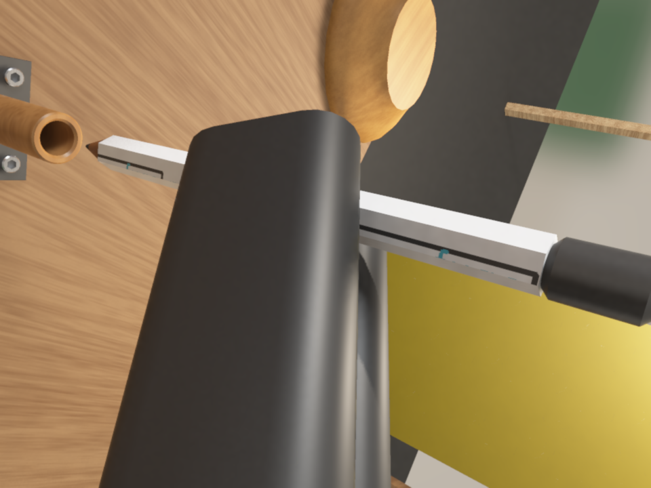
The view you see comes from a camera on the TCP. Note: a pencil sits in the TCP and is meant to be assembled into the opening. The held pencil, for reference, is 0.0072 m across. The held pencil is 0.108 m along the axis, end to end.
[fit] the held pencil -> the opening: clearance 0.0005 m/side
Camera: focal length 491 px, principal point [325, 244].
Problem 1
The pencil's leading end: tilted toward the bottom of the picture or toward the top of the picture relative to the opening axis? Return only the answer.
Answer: Down
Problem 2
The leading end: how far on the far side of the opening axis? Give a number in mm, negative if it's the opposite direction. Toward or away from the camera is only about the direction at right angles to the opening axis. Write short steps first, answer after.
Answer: Leading end at [87, 146], opening at [58, 138]
Gap along the axis ≈ 12.0 mm
Pushed straight in, it lands at [55, 135]
Its miss has a component of 4.1 px nearer to the camera
Scale that way ≈ 4.26 px/mm
Offset = 4.1 / 4.26 = 1.0 mm
Answer: -1.0
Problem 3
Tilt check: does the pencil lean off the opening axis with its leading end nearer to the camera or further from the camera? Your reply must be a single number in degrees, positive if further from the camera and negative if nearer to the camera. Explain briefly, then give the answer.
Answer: If it were straight, the pencil would be seen about 34° from end-on
It's seen about 29° from end-on
Its tail end leans 34 - 29 = 5° nearer to the camera, so its leading end points further from the camera
Answer: 5
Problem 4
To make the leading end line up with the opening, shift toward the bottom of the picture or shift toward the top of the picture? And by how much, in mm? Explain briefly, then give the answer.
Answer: Leading end at [87, 146], opening at [58, 138]
Gap along the axis ≈ 12.0 mm
Pushed straight in, it lands at [55, 135]
Its miss has a component of 2.1 px toward the top of the picture
Scale that way ≈ 4.31 px/mm
Offset = 2.1 / 4.31 = 0.5 mm
Answer: Down, 0.5 mm
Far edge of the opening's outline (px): [74, 144]
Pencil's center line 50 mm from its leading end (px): [249, 188]
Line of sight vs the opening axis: 32 degrees
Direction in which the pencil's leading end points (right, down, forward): [-0.80, -0.25, 0.55]
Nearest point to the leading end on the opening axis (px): [90, 149]
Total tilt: 6 degrees
